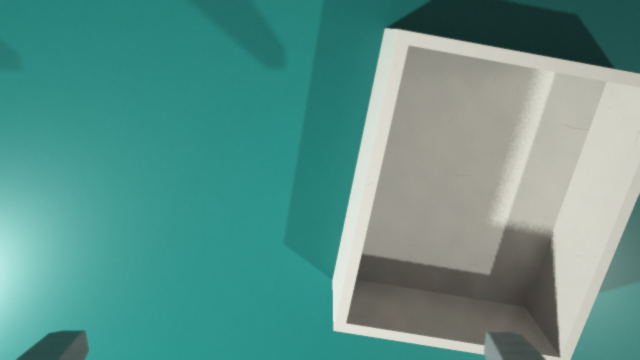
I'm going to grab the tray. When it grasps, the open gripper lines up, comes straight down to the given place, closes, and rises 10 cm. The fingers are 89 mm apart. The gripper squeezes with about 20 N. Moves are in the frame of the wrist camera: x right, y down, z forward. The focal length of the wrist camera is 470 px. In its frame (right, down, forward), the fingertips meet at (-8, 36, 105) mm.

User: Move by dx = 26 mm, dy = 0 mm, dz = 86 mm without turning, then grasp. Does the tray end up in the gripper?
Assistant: Yes.
